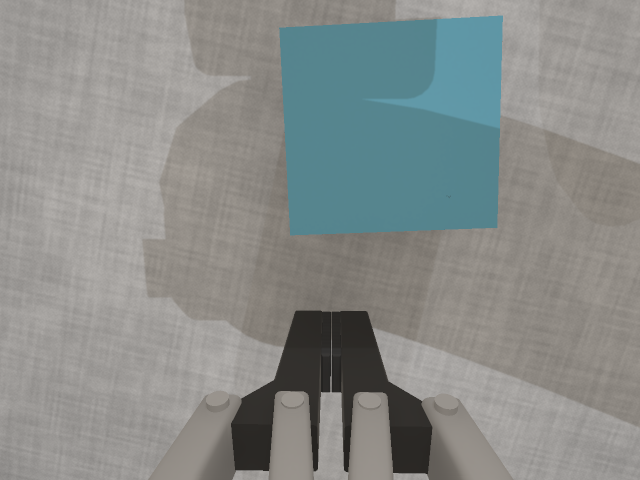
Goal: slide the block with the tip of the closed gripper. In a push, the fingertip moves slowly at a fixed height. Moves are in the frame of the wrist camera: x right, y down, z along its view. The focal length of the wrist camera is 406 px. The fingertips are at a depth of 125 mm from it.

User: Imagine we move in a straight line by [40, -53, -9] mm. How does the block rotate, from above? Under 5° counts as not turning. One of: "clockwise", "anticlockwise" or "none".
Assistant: anticlockwise

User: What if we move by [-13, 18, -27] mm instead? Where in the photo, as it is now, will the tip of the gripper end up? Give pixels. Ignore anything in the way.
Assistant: [282, 427]
